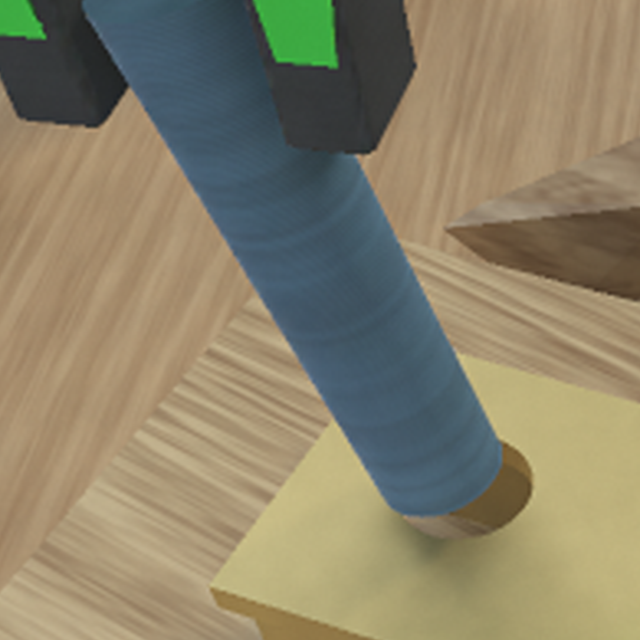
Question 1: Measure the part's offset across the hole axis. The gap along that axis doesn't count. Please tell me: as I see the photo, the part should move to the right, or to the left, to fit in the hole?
To the right
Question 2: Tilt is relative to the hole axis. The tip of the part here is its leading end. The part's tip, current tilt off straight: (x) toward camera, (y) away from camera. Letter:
x
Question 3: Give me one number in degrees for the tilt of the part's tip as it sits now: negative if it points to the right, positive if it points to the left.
-11.4°
